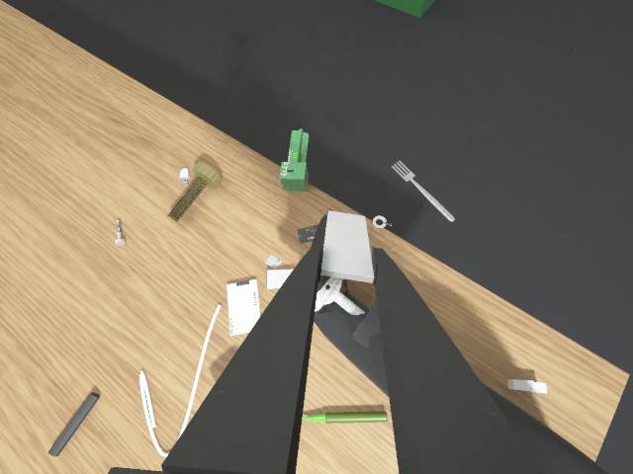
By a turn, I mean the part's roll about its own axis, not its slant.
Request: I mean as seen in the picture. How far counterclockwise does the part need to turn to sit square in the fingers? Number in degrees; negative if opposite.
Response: 7
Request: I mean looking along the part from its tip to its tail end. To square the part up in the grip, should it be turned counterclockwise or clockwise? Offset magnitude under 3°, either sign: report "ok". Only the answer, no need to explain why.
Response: clockwise
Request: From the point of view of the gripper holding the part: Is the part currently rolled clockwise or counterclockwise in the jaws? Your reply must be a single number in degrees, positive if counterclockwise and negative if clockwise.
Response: -7
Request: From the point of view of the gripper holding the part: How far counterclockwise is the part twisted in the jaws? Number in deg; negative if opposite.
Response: -7
